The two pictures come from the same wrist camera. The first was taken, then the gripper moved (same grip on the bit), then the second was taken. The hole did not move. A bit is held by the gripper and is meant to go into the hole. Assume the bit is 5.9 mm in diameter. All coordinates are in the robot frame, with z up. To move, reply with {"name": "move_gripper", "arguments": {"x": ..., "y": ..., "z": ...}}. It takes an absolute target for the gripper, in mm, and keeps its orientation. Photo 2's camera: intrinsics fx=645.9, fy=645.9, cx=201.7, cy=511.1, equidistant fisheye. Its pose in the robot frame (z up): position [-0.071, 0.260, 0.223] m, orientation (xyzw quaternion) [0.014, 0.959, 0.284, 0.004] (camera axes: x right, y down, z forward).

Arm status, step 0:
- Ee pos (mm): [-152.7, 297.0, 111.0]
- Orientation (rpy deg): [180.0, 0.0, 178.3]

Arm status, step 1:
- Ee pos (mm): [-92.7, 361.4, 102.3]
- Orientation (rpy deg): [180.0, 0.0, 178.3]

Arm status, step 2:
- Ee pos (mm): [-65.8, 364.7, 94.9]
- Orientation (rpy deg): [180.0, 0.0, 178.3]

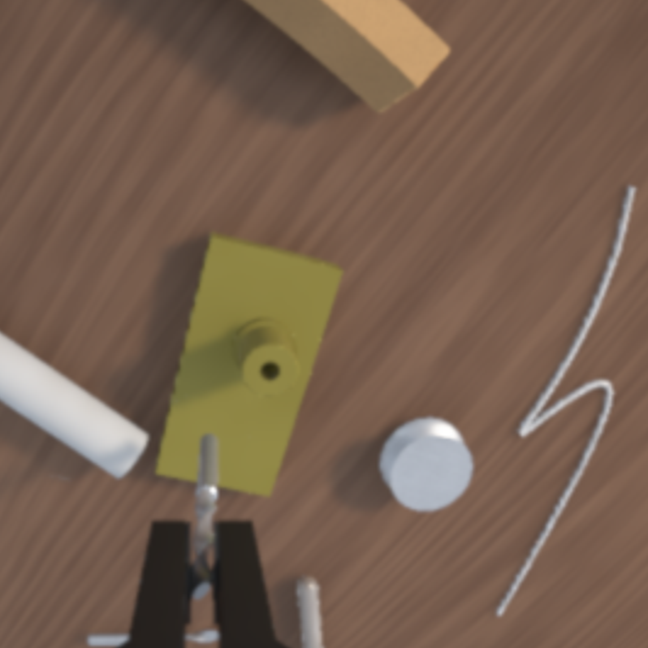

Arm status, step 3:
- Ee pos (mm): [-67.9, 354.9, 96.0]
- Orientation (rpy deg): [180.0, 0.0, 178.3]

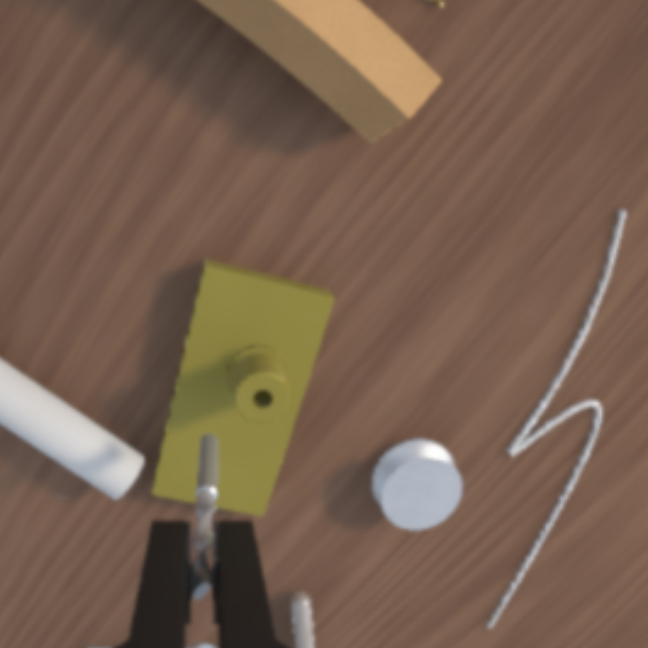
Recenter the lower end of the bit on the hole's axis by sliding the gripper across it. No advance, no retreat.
{"name": "move_gripper", "arguments": {"x": -85.2, "y": 341.0, "z": 96.0}}
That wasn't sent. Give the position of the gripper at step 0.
[-152.7, 297.0, 111.0]
